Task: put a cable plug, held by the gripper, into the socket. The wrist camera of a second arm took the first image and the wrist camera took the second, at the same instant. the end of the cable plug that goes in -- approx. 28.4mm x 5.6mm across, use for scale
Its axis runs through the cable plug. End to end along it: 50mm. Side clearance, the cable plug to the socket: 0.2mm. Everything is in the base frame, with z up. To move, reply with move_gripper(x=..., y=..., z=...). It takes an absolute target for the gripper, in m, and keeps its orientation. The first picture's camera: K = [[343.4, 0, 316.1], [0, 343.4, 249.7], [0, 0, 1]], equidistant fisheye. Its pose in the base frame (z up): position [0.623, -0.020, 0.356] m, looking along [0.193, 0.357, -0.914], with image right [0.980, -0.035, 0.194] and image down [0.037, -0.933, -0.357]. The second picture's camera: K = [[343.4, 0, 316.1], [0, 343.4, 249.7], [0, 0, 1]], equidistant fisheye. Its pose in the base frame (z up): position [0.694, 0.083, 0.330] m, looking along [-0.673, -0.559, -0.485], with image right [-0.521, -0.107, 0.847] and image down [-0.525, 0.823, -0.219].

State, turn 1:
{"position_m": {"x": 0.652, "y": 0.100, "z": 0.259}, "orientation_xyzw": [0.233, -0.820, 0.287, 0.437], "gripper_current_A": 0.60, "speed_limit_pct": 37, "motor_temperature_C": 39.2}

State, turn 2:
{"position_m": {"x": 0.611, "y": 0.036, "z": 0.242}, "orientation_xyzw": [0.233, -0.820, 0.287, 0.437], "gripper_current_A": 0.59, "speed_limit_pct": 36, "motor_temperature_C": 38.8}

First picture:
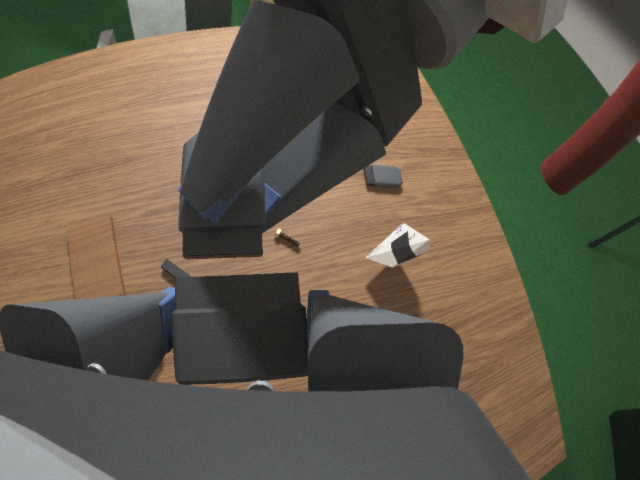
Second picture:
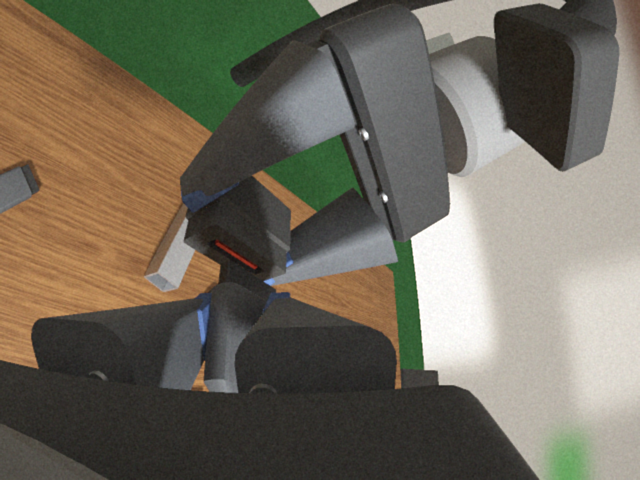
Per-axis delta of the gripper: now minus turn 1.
{"x": -0.041, "y": -0.064, "z": -0.017}
